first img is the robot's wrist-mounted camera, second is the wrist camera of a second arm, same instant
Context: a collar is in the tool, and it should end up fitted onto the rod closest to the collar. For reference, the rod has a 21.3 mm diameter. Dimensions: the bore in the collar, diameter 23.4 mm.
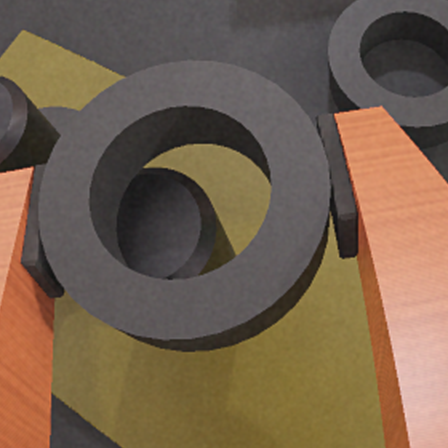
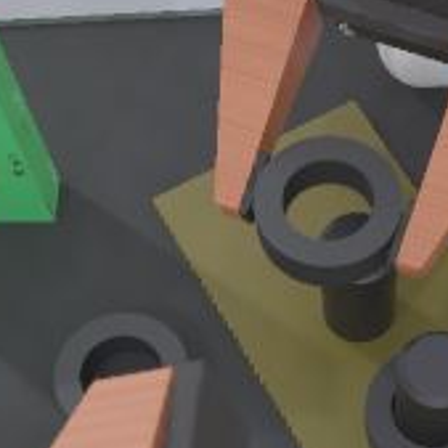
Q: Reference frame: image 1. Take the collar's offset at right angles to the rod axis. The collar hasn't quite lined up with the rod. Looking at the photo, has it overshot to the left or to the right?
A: It has overshot to the right.
